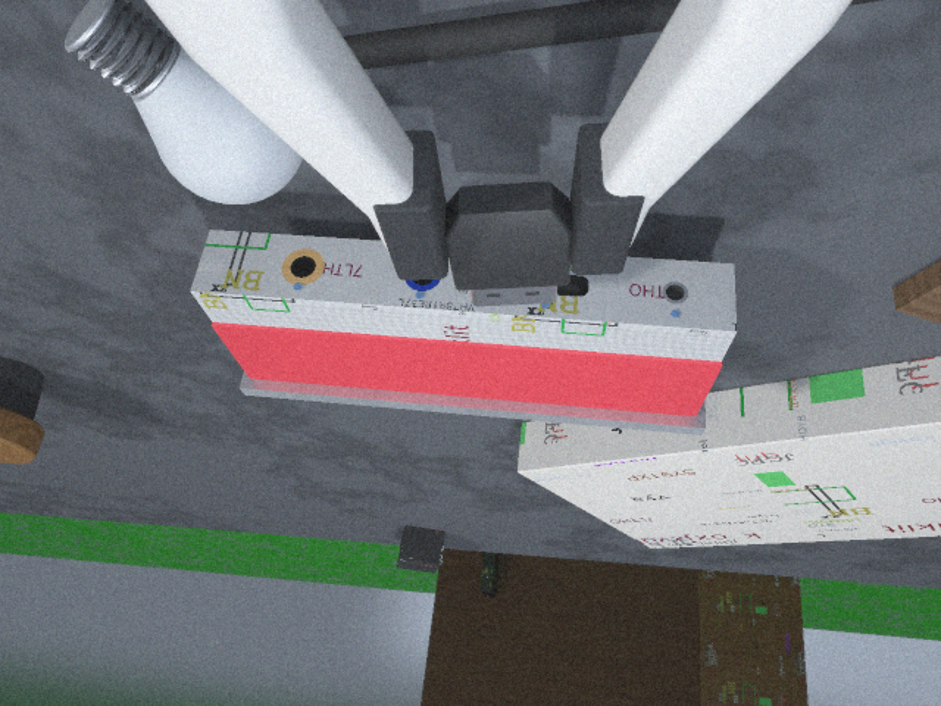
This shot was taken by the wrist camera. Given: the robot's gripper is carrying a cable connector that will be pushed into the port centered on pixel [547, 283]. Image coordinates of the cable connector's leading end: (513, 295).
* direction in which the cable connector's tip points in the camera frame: [0.09, 0.45, 0.89]
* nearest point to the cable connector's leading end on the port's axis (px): (548, 257)
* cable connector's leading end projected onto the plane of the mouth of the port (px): (514, 320)
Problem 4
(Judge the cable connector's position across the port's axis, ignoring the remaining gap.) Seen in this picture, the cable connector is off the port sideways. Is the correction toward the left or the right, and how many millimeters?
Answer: Toward the right, 7 mm
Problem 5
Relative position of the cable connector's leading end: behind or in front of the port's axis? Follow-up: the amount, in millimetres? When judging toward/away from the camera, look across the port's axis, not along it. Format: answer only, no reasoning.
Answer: in front, 10 mm
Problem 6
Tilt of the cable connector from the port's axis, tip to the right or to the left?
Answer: right
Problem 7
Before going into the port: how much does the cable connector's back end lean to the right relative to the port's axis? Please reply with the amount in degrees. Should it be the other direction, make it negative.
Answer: -2
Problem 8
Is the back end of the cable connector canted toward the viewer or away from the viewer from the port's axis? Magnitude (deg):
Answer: 0°
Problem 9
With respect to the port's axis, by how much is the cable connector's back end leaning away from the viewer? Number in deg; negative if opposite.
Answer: 0
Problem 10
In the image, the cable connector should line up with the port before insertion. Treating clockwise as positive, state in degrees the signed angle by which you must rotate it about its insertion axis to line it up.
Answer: +7°
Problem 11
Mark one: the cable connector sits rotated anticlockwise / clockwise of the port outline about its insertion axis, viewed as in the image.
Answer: anticlockwise
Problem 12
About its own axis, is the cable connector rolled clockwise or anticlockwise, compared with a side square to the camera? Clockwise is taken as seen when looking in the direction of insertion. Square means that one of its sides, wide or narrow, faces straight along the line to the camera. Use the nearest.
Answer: clockwise
